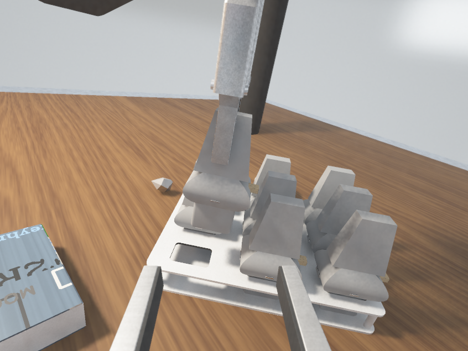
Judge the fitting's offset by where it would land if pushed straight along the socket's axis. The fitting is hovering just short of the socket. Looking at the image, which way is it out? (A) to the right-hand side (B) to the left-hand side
A

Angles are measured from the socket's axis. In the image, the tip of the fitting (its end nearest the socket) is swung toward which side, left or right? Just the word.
left
